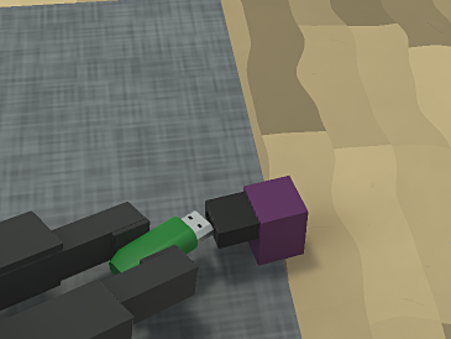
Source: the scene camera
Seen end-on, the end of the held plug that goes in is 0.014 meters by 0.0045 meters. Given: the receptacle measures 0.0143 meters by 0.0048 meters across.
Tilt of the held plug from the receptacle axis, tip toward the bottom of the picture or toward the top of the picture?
Up
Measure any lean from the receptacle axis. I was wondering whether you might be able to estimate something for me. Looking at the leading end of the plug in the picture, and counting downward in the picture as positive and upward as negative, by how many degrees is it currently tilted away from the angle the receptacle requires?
-16.5°
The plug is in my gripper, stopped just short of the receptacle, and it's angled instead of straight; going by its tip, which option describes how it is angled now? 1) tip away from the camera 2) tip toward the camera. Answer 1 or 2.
1
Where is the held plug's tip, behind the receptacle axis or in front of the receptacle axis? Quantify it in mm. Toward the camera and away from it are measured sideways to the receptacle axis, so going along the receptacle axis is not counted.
Hard to tell from this view: probably between 5 mm in front and 6 mm behind. A closer look or another angle would help.
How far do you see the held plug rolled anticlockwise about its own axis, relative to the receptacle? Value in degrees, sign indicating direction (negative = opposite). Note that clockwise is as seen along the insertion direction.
3.7
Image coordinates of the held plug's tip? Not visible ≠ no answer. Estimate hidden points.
(203, 220)
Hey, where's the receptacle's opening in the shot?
(211, 224)
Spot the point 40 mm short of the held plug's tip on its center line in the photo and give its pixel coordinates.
(122, 270)
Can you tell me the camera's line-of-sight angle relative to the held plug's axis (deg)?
66.4 degrees
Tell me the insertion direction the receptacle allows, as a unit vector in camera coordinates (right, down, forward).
[0.92, -0.18, 0.34]
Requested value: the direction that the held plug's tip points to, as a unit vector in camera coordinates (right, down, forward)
[0.73, -0.40, 0.56]
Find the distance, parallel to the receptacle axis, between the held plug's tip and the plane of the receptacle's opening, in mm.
3 mm
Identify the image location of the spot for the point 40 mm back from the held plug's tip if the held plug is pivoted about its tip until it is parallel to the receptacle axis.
(107, 244)
